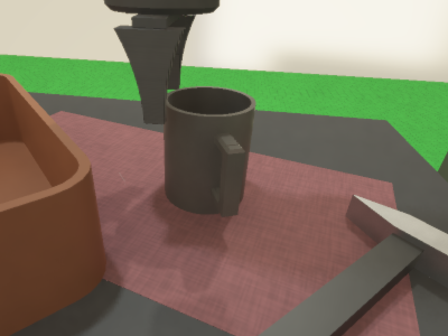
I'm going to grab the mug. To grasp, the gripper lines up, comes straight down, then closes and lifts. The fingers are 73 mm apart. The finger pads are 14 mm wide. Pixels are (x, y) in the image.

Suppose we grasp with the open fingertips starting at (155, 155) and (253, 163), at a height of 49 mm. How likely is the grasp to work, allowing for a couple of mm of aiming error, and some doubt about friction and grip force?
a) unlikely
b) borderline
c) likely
b
